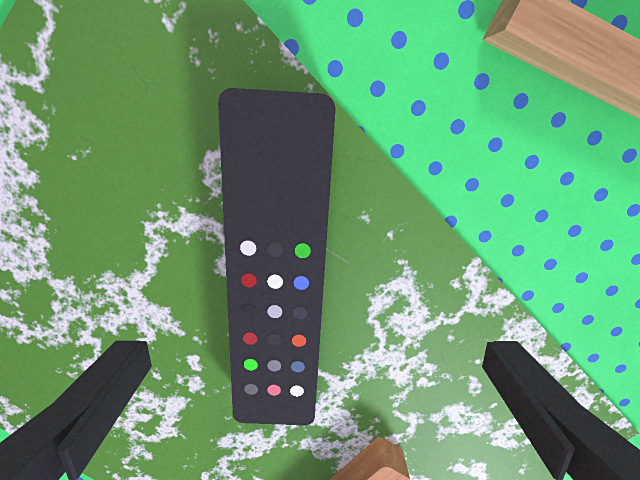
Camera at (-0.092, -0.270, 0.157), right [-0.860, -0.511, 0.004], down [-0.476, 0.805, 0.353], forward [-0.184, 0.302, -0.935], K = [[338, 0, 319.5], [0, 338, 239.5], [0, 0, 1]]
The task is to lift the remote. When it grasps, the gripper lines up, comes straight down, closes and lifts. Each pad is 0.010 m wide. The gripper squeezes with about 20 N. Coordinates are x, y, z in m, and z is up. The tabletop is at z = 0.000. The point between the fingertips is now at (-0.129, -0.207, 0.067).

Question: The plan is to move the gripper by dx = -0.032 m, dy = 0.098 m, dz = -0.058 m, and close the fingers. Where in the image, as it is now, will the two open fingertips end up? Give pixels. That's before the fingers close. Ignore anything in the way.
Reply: (188, 428) and (371, 428)

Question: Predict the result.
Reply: The fingers miss it, and close on air.

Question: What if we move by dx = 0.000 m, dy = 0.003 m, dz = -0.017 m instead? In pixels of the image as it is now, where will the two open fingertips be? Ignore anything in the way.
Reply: (168, 328) and (457, 329)
